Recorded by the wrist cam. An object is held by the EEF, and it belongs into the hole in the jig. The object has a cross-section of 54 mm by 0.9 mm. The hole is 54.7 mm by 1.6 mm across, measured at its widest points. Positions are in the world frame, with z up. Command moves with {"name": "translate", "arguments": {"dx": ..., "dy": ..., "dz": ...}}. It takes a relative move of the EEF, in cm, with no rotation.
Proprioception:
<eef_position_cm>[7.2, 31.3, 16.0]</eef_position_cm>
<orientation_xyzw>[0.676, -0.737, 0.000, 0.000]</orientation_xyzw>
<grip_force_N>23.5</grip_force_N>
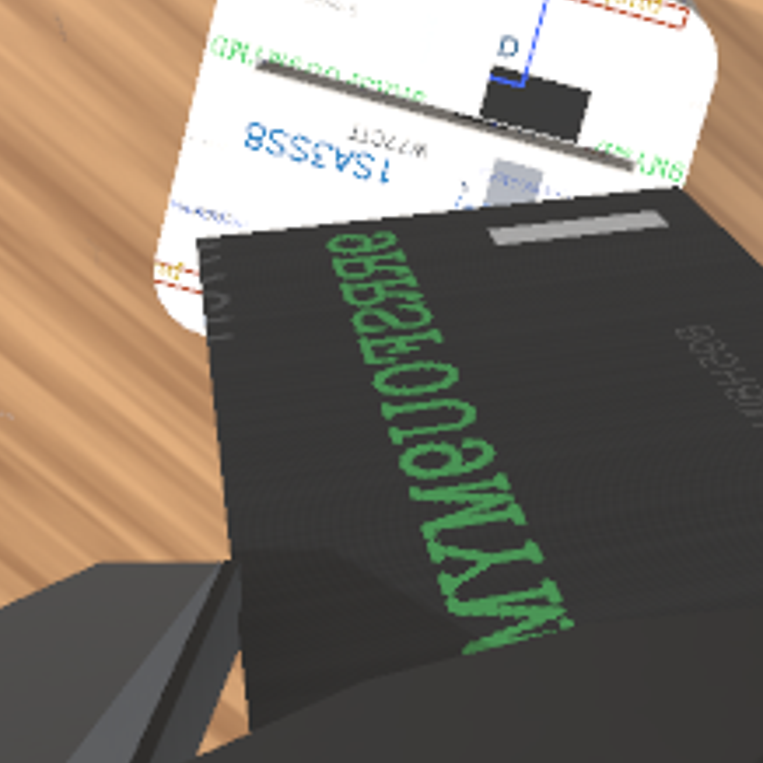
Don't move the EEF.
{"name": "translate", "arguments": {"dx": 0.0, "dy": 0.0, "dz": 0.0}}
